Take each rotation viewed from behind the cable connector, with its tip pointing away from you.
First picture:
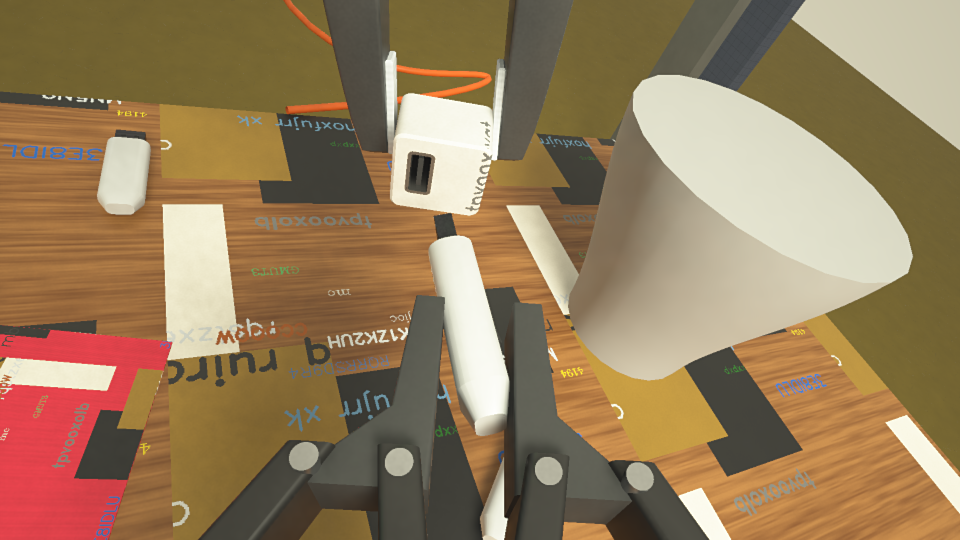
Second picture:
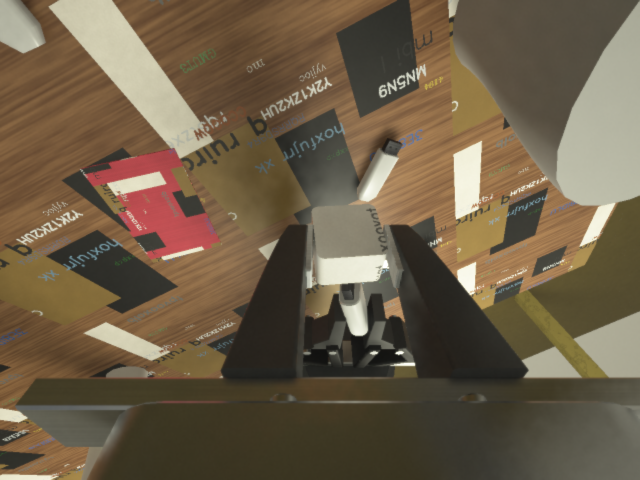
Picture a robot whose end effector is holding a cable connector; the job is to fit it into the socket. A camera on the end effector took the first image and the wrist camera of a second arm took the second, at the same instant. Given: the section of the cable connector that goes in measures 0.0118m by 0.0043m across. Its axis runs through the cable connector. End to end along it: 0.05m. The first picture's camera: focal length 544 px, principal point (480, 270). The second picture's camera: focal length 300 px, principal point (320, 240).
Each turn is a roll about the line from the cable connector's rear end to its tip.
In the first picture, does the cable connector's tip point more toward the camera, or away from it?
away
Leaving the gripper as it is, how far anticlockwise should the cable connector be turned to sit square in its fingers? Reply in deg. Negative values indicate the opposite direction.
-7
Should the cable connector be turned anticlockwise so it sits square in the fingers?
no
